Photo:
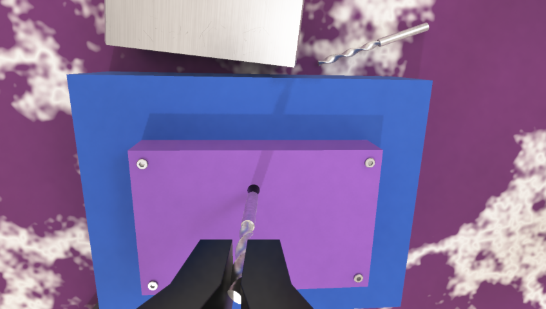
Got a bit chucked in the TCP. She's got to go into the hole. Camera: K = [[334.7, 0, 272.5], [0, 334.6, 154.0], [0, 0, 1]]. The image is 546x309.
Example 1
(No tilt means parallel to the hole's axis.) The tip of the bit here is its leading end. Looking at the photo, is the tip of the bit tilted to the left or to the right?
To the right.

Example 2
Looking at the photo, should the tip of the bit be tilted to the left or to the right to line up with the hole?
To the left.

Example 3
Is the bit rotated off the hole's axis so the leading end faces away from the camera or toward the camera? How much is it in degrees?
3 degrees away

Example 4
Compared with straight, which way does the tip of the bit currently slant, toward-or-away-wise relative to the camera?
Away from the camera

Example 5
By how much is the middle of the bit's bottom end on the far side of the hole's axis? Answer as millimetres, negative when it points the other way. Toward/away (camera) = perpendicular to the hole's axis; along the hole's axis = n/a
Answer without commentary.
1.1

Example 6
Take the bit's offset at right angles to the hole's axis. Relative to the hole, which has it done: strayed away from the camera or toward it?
away

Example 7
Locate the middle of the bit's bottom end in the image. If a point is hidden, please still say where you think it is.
(252, 196)

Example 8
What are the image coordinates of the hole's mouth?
(253, 190)

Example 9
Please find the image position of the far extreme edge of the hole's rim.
(254, 196)

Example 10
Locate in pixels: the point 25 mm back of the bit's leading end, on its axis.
(248, 220)

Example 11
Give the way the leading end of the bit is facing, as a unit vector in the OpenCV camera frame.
[0.00, -0.22, 0.98]

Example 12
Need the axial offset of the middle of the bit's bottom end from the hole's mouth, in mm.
4.3

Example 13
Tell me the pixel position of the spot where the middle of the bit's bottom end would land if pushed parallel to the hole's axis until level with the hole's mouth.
(252, 192)

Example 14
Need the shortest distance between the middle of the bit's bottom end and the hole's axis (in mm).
1.2
